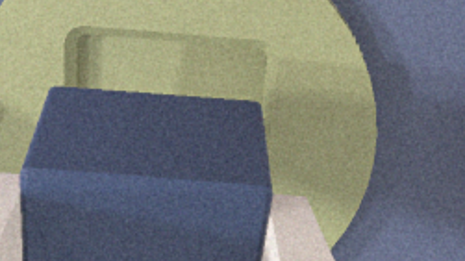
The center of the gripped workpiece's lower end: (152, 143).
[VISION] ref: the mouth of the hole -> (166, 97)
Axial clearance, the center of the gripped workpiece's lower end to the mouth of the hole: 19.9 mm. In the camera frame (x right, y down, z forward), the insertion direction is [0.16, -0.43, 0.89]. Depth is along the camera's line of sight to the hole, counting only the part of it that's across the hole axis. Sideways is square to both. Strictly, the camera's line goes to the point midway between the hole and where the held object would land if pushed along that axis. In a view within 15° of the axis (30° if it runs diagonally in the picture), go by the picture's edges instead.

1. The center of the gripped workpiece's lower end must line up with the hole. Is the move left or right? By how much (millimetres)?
Left, 0.7 mm
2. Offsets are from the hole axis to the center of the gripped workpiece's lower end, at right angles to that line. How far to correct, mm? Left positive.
0.7 mm
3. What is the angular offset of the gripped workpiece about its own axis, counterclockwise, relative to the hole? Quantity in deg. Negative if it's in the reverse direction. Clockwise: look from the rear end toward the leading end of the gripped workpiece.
-1.6
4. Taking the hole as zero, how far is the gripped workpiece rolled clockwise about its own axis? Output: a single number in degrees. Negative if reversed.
1.6
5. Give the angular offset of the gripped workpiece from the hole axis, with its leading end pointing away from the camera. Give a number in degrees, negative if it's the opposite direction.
-5.9
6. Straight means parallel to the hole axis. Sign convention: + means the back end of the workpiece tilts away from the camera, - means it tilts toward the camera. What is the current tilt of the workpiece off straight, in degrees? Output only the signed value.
+5.9
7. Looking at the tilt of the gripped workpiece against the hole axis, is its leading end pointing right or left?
Left
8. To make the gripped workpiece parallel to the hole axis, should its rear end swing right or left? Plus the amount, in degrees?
Left, 8.2 degrees
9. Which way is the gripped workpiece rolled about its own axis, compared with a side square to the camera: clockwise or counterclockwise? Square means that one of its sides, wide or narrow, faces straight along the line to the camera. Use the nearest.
Counterclockwise
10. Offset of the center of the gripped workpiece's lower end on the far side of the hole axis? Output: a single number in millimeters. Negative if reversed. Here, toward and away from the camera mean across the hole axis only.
1.1
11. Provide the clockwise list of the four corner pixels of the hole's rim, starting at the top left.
(74, 35), (268, 51), (256, 157), (74, 139)
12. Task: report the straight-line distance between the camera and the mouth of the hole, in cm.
15.4 cm
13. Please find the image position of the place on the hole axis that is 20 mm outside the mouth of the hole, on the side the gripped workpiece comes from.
(150, 136)
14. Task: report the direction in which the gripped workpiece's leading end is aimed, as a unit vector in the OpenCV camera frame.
[0.06, -0.56, 0.83]
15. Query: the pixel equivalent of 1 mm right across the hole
5.4
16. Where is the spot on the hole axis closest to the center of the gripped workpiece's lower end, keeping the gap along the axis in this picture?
(150, 135)
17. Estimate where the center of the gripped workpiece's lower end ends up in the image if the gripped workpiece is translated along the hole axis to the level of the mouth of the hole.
(167, 104)
